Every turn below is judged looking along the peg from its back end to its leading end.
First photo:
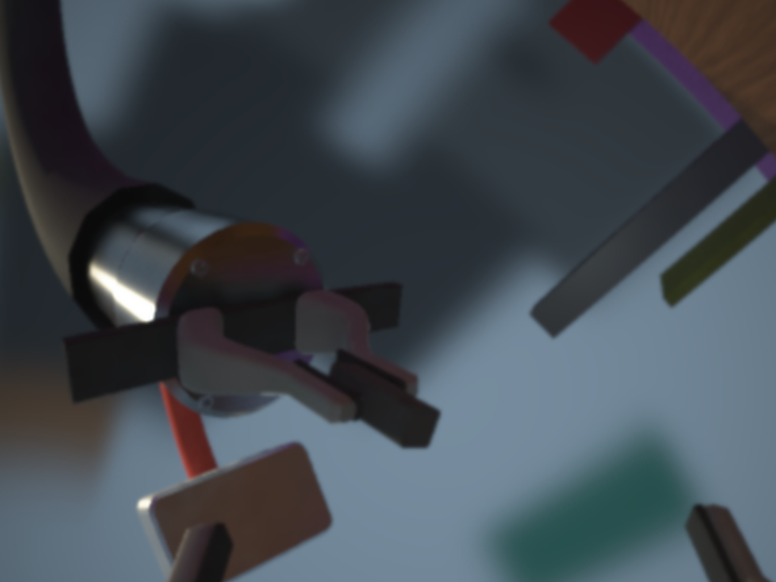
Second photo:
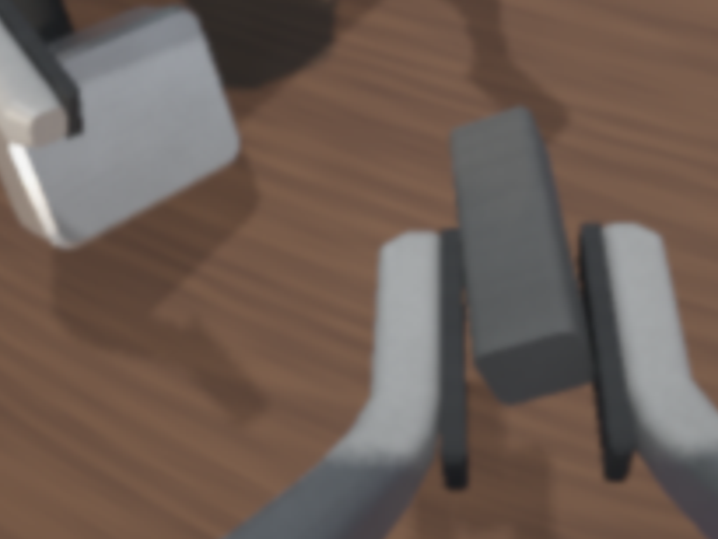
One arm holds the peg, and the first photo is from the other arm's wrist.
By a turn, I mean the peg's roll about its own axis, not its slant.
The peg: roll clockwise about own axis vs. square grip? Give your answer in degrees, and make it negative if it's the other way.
-19
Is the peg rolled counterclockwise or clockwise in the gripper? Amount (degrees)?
19° counterclockwise
